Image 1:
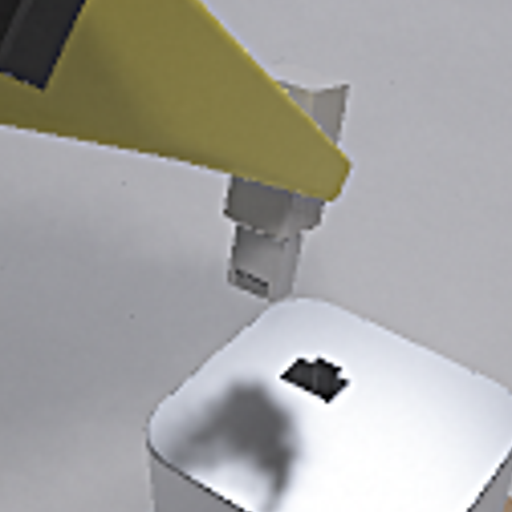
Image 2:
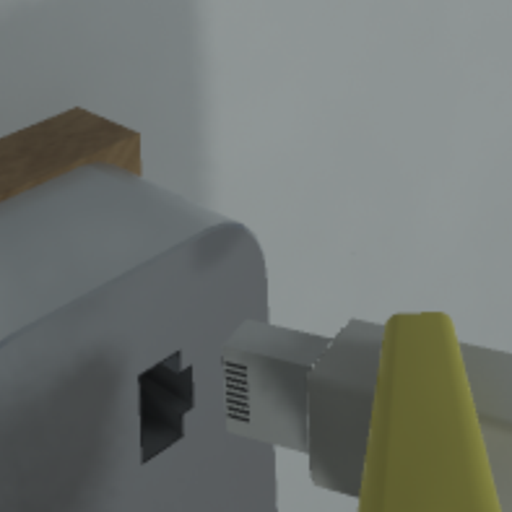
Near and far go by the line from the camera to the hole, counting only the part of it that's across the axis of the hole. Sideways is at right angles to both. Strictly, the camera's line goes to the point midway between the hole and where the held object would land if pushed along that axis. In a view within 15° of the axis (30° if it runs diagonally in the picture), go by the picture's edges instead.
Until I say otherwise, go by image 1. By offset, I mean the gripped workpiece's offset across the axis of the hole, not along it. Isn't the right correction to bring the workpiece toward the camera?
Yes
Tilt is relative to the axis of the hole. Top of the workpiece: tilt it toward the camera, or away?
Toward
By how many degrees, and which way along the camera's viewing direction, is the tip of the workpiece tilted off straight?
15° toward the camera
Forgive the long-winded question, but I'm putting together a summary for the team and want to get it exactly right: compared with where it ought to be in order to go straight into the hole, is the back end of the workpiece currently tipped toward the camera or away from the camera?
Away
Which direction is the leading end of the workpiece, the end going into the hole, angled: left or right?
left
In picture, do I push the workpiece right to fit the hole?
Yes
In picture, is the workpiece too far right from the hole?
No
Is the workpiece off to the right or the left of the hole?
It's off to the left.
